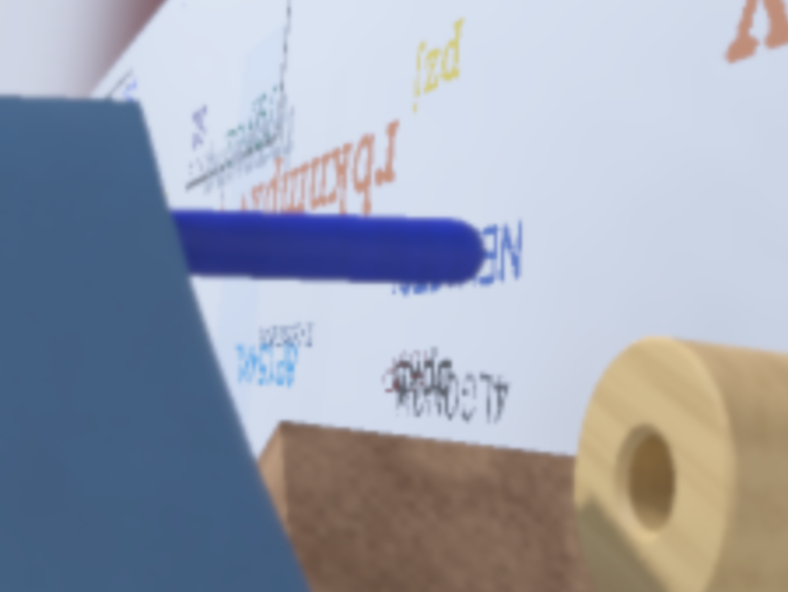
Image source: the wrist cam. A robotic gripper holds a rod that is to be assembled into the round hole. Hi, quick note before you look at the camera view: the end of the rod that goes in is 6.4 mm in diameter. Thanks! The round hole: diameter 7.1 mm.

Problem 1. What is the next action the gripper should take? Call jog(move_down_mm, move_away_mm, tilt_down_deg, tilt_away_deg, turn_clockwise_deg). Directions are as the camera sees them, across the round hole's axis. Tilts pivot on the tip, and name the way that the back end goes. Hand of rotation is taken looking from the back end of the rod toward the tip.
jog(17.0, -25.2, -5, -6, 0)
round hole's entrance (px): (643, 481)
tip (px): (484, 253)
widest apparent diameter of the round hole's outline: 97 px
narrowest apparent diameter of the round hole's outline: 51 px
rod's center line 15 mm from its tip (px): (324, 247)
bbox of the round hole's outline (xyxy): [619, 433, 669, 530]
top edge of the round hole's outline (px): (647, 433)
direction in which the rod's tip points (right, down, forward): [1.00, 0.04, 0.02]
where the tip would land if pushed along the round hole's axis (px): (515, 257)
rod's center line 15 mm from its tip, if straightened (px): (329, 232)
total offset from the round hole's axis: 30.4 mm
